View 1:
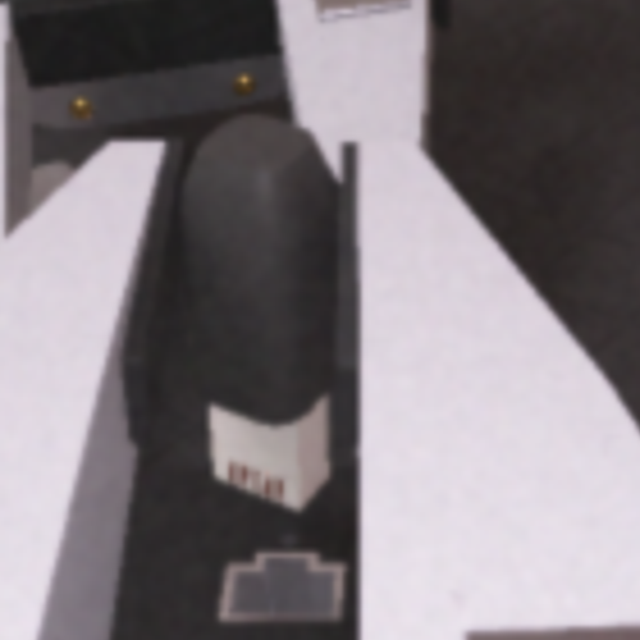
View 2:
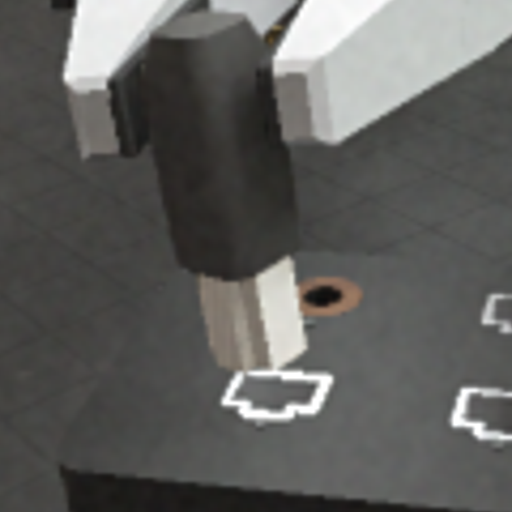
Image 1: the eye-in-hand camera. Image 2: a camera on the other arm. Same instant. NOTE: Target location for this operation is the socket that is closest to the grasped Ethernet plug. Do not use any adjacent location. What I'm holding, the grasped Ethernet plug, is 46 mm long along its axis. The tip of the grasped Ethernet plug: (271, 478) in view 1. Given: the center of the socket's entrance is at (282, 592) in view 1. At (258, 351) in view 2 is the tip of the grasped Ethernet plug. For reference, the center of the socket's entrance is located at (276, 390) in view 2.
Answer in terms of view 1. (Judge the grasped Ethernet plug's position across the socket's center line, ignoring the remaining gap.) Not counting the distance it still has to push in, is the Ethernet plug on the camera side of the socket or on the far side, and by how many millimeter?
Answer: On the far side, 7.9 mm.
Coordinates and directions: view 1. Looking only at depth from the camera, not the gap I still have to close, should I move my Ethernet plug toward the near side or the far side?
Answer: Toward the near side.
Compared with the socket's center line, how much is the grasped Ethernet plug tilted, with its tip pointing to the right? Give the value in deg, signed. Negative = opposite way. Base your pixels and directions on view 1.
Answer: -4
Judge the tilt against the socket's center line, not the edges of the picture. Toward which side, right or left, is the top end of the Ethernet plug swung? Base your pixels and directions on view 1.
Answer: right
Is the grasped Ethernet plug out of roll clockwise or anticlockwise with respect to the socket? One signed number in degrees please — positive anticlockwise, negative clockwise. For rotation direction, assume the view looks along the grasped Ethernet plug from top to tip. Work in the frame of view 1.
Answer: -26
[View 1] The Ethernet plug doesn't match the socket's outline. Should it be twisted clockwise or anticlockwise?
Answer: anticlockwise
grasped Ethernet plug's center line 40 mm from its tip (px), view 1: (259, 195)
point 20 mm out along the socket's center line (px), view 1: (263, 471)
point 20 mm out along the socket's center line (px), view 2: (264, 269)
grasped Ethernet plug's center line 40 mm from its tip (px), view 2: (207, 72)
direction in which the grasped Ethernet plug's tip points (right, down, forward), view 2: [0.10, 0.79, 0.61]
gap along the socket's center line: 11.7 mm
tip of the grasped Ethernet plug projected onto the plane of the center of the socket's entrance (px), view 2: (266, 422)
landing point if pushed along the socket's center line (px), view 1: (282, 546)
